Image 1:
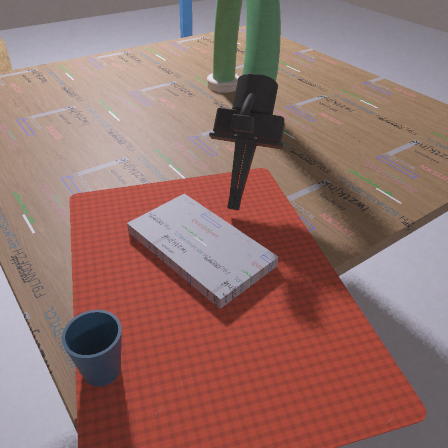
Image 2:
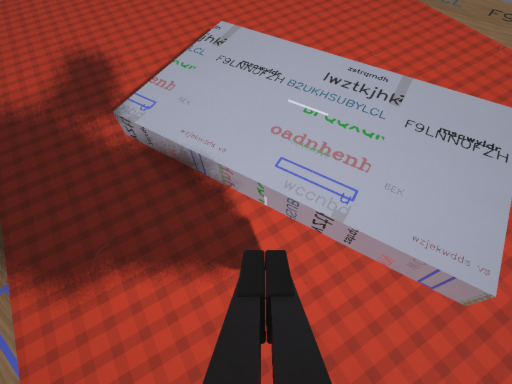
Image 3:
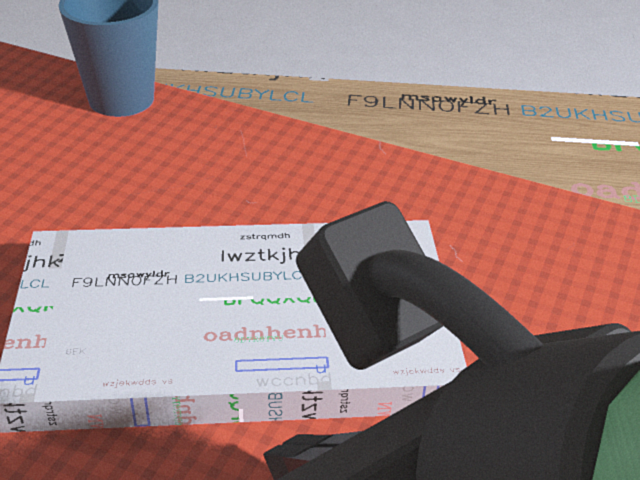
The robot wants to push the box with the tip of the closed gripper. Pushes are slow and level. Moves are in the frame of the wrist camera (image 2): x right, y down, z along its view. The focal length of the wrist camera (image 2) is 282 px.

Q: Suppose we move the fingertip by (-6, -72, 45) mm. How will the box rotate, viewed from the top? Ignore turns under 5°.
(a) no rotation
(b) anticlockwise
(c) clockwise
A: c

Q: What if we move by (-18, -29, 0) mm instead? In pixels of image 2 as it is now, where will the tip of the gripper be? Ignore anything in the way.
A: (224, 205)
